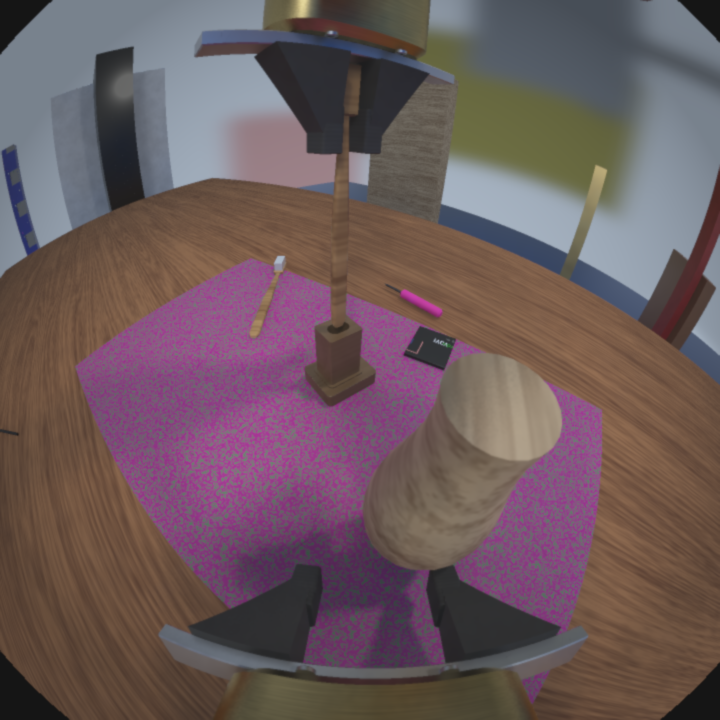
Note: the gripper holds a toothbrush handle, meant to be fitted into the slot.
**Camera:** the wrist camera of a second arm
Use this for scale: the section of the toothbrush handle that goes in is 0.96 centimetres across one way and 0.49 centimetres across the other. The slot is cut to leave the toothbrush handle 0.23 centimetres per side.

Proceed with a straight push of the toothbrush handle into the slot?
Yes. It's lined up and straight, so slide it straight in.
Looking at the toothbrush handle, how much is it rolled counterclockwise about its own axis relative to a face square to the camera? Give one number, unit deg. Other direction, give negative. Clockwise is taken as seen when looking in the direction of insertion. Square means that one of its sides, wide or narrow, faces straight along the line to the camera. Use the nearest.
35
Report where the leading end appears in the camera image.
(338, 325)
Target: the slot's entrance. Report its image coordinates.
(338, 327)
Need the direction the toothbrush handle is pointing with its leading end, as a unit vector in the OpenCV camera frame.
[-0.06, 0.74, 0.67]
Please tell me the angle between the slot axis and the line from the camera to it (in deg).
52
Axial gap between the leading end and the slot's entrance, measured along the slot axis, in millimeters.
1.7 mm
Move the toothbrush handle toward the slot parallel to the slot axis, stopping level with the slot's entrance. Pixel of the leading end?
(338, 327)
